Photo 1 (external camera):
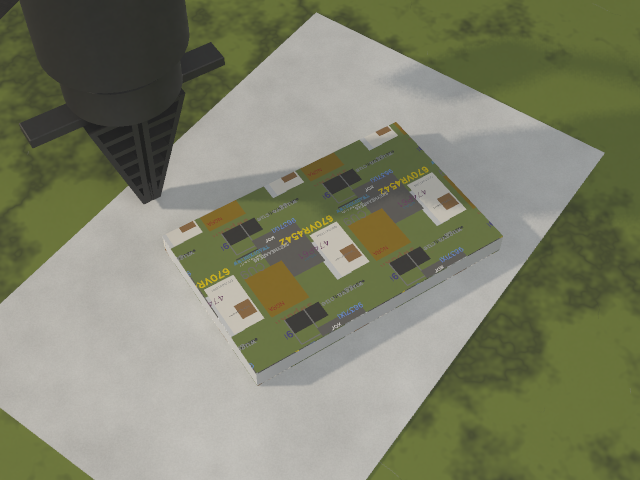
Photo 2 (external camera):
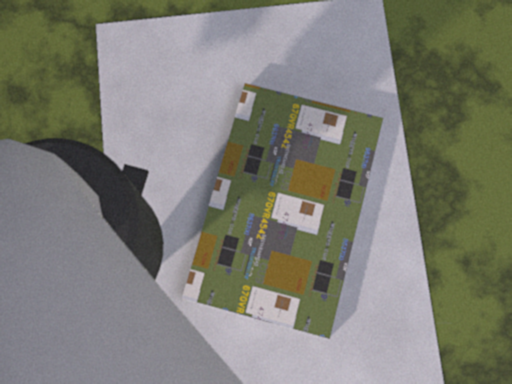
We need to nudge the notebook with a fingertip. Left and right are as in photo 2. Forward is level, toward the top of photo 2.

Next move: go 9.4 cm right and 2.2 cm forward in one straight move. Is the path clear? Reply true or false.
false
